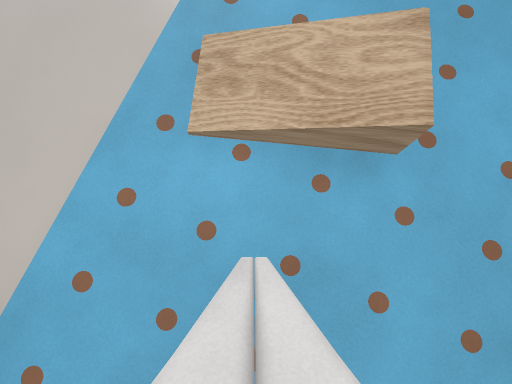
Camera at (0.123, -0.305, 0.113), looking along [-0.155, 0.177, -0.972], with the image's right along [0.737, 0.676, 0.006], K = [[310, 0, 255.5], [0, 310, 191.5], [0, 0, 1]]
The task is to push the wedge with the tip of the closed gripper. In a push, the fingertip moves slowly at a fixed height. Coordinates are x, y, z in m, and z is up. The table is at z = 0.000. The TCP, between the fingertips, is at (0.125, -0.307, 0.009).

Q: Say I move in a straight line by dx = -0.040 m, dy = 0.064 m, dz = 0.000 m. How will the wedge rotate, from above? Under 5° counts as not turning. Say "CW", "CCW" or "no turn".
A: CW
